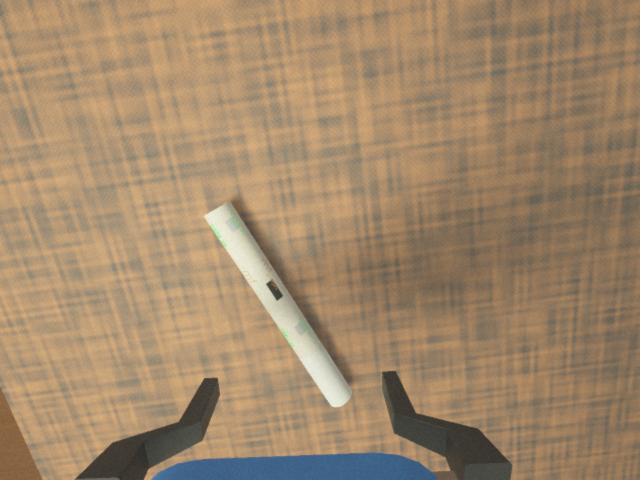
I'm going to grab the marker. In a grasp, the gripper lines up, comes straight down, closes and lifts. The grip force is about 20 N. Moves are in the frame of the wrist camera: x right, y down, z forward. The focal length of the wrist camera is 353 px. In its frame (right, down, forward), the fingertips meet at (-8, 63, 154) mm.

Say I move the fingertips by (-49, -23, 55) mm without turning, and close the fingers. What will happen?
A finger hits the marker on the way in.
